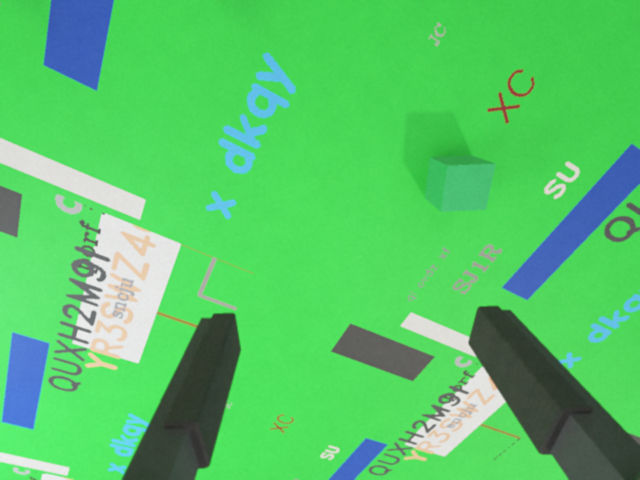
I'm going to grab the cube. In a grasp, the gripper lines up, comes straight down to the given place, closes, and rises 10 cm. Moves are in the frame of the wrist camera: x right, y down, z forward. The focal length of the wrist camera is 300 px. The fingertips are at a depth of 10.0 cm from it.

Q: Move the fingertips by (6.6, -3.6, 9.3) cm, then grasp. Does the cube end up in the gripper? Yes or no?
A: No

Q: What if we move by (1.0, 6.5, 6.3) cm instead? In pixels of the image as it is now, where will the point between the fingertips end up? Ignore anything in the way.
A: (361, 414)

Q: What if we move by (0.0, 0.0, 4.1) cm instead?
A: (345, 302)

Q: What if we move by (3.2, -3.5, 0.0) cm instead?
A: (451, 223)

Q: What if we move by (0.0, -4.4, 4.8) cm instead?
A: (344, 211)

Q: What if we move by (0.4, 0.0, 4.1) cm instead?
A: (354, 302)

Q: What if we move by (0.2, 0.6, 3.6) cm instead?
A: (350, 318)

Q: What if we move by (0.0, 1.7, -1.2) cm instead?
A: (361, 397)
